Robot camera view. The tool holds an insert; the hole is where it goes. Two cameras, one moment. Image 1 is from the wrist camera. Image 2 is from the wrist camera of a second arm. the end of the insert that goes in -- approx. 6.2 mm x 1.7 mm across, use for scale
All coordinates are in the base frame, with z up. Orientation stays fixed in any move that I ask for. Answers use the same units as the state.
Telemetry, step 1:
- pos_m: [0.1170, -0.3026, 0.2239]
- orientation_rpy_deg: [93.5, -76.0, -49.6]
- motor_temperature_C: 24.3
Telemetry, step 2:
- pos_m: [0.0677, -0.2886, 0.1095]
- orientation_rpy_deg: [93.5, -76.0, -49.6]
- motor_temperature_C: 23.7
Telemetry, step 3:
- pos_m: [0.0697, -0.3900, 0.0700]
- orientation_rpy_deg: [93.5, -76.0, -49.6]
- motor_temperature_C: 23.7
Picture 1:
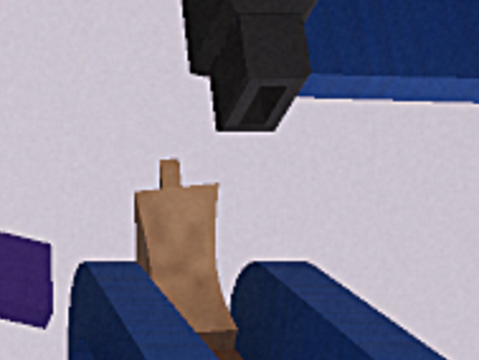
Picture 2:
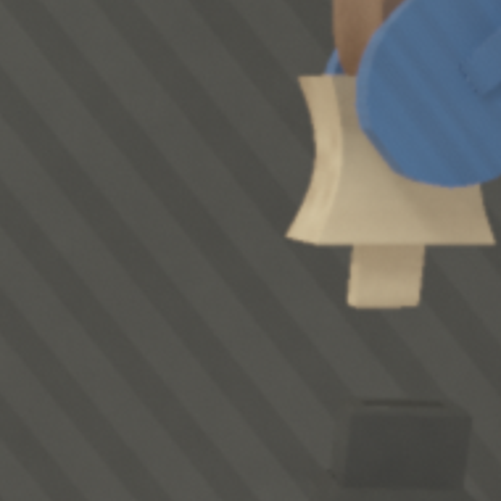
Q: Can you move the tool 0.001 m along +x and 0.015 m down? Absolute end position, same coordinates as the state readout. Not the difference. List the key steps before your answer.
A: Now at [0.0697, -0.3900, 0.0700]
Move by [0.0010, 0.0000, -0.0150]
x: 0.0697 + 0.0010 = 0.0707
y: -0.3900 + 0.0000 = -0.3900
z: 0.0700 - 0.0150 = 0.0550
Answer: [0.0707, -0.3900, 0.0550]

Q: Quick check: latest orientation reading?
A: [93.5, -76.0, -49.6]
